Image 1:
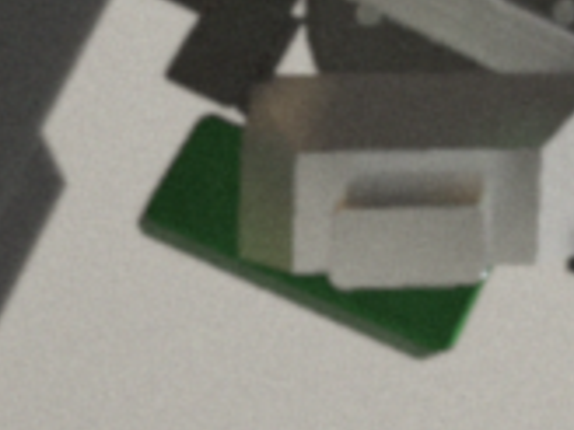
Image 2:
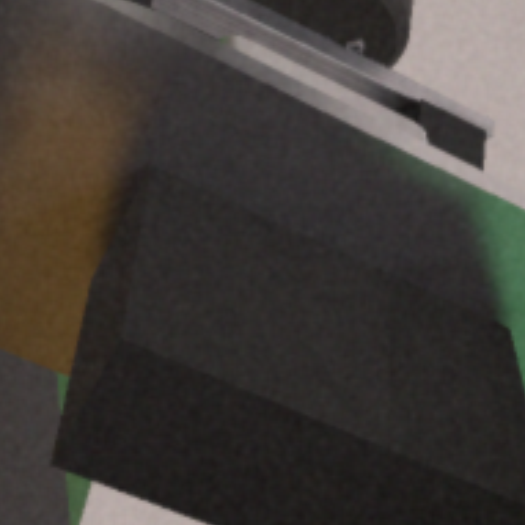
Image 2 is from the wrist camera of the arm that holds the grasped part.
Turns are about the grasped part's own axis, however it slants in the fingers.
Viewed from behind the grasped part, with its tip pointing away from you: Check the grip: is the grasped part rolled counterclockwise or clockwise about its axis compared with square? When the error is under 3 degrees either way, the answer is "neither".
clockwise

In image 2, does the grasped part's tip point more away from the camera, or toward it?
away

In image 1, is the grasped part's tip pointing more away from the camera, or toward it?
toward
